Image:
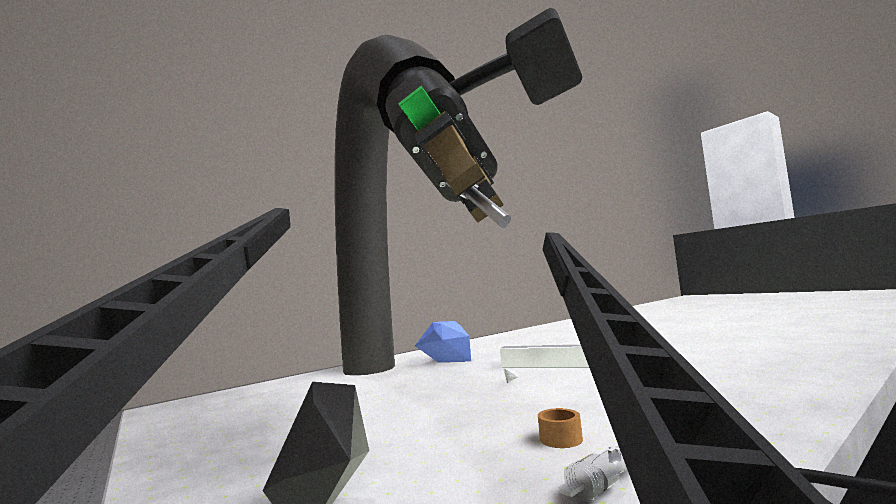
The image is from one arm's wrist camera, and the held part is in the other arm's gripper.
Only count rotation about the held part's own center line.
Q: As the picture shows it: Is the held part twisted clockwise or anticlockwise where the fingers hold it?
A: Anticlockwise
